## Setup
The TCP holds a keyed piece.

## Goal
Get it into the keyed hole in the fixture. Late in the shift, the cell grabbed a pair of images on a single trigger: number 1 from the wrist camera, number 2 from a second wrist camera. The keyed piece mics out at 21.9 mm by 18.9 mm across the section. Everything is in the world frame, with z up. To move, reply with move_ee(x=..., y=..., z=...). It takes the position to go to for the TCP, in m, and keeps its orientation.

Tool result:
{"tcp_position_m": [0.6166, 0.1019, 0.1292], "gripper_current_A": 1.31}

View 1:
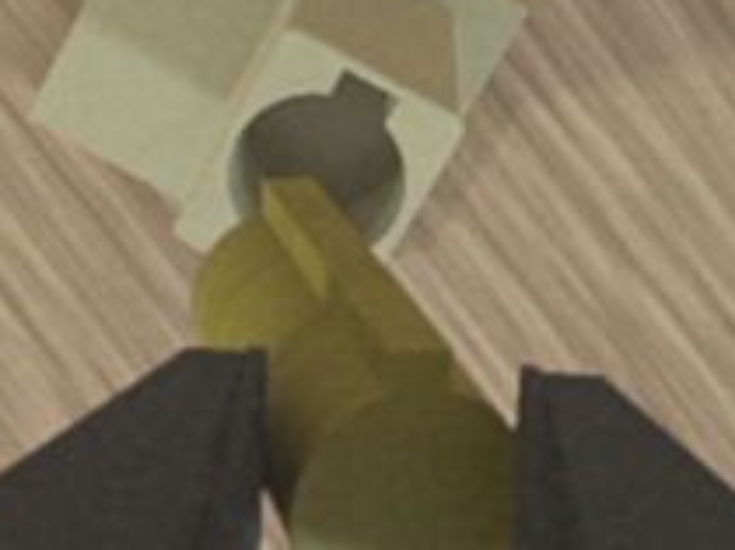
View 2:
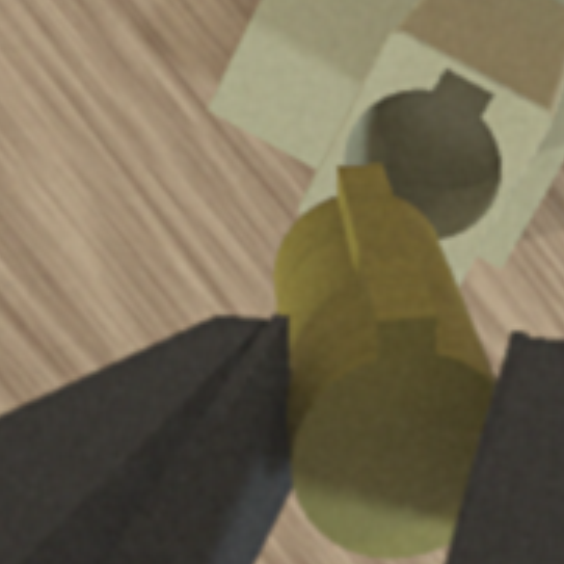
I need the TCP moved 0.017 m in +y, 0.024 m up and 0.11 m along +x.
move_ee(x=0.7266, y=0.1189, z=0.1532)
